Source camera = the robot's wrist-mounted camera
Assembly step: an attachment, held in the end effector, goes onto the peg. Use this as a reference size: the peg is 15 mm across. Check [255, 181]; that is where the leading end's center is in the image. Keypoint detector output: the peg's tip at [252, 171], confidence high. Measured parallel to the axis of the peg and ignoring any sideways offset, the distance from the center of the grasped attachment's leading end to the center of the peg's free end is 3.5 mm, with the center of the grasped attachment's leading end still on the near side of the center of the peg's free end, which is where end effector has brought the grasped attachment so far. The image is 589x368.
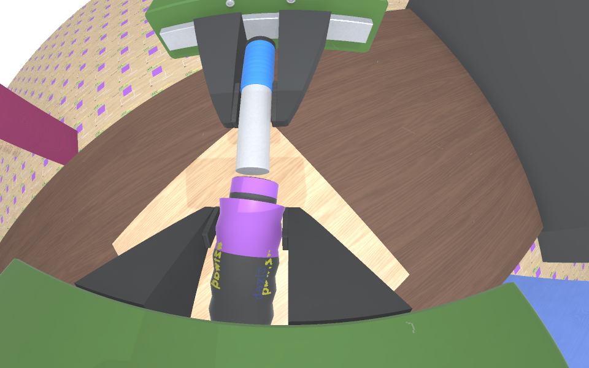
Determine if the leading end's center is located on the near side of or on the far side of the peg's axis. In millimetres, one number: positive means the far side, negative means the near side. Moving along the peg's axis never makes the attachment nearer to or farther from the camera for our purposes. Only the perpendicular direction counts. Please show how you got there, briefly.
Leading end at [255, 181], peg at [252, 171]
Gap along the axis ≈ 3.5 mm
Pushed straight on, it lands at [255, 174]
Its miss has a component of 3.1 px to the far side
Scale that way ≈ 0.5 px/mm
Offset = 3.1 / 0.5 = 6.2 mm
=> +6.2
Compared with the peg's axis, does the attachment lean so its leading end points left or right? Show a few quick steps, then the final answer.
Leading end at [255, 181]
50 mm back along its center line: [243, 288]
If it were straight, that would be at [255, 289]
The difference has a component of 12.5 px left
At about 2.18 px/mm, that's 12.5 / 2.18 = 5.7 mm
Its rear end leans asin(5.7 / 50) = 7° that way, so its leading end points right
=> Right
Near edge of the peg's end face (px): [252, 167]
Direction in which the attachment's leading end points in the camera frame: [0.11, -0.98, 0.20]
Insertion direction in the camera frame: [-0.01, -0.98, 0.18]
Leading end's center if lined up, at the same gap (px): [252, 179]
